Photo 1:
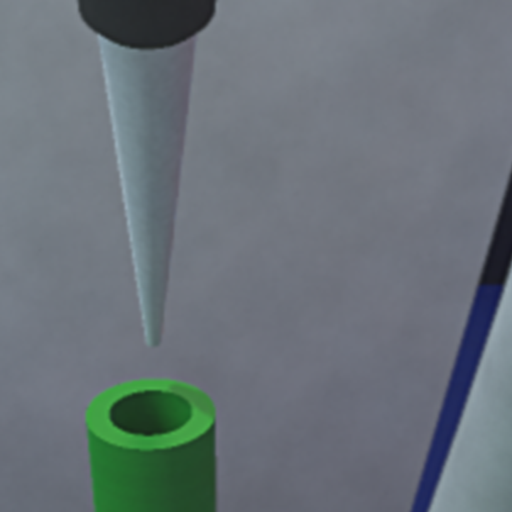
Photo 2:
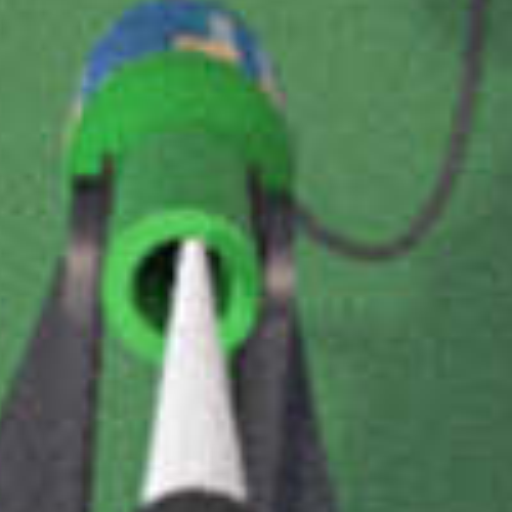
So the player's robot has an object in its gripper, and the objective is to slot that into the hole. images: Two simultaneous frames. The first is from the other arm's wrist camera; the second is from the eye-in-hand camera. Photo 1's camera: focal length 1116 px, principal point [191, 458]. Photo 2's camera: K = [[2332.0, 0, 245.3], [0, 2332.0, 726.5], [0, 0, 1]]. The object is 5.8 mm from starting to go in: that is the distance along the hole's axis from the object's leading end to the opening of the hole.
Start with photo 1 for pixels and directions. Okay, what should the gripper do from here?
Swing the object's back end 19.8° away from the viewer, pivoting on its tip. Shift the object 0.7 mm to the left and 4.8 mm toward the viewer. Then guide it straight in.
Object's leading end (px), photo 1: [153, 341]
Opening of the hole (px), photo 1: [150, 412]
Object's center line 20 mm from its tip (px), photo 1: [150, 196]
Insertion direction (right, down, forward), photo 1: [0.02, 0.82, 0.58]
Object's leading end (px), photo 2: [193, 248]
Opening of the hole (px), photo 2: [181, 288]
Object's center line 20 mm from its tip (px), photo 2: [194, 387]
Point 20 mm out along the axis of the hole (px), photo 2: [182, 346]
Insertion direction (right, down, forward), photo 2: [-0.03, -0.40, 0.92]
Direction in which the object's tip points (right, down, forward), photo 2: [-0.02, -0.69, 0.73]
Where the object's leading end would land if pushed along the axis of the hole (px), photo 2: [193, 233]
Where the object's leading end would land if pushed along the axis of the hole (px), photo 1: [156, 388]
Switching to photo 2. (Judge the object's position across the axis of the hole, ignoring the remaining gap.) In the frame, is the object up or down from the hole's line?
It's up from the line in the frame.
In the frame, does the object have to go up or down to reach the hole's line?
It has to go down in the frame.
